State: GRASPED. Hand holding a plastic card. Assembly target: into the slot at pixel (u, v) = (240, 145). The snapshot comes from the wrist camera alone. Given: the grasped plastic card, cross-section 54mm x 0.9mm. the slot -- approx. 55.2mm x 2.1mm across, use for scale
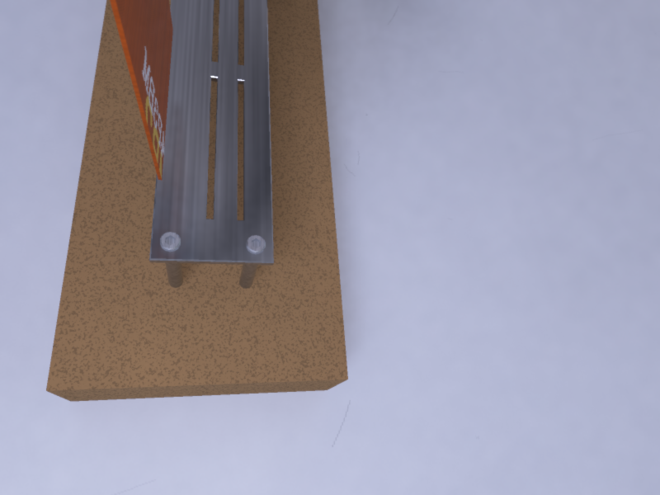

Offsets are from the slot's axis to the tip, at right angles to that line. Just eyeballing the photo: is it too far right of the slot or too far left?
It's too far left.
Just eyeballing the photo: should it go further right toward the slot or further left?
It should go further right.
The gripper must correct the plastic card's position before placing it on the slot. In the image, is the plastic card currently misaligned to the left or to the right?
To the left
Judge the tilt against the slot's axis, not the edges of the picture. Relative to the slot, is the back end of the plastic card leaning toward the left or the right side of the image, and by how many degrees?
Toward the left side, 3 degrees
